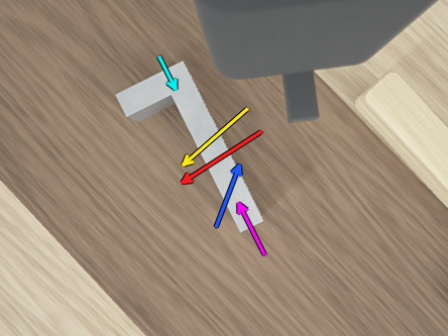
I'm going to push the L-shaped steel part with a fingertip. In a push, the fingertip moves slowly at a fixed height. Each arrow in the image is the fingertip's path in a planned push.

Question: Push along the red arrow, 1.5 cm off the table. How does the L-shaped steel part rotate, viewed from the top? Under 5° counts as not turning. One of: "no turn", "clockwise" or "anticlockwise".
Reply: clockwise
